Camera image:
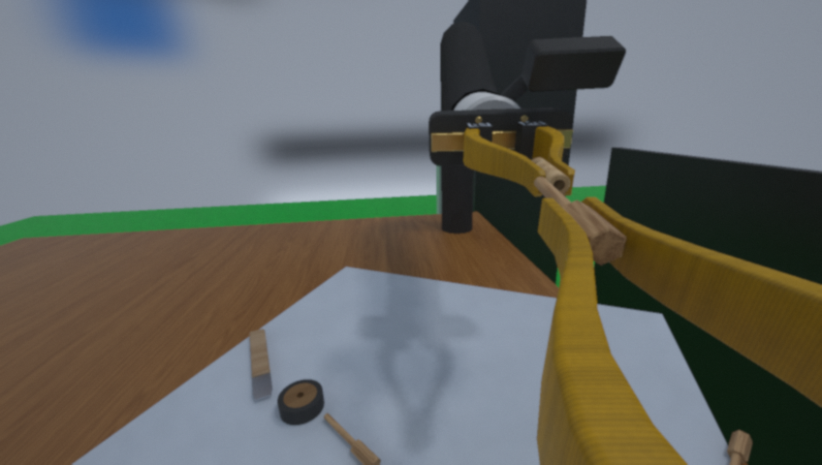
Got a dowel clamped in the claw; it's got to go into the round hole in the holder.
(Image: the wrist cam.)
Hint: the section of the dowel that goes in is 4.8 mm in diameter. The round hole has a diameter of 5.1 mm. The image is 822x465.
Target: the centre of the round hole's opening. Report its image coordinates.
(559,185)
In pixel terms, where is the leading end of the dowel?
(540,182)
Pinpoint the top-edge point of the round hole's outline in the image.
(560,179)
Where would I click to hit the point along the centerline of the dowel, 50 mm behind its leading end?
(586,228)
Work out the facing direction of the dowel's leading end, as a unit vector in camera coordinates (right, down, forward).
[0.08, -0.40, 0.91]
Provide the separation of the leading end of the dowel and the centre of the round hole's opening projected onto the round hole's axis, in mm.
6 mm
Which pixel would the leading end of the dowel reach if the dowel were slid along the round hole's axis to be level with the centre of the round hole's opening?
(536,178)
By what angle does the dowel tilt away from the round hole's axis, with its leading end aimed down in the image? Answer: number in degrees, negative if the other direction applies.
1
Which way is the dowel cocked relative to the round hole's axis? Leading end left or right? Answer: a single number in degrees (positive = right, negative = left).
1
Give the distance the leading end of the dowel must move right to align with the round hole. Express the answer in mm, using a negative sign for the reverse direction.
10
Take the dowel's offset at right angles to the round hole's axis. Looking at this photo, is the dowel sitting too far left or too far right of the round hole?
It's sitting too far left.
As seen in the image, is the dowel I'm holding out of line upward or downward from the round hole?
upward
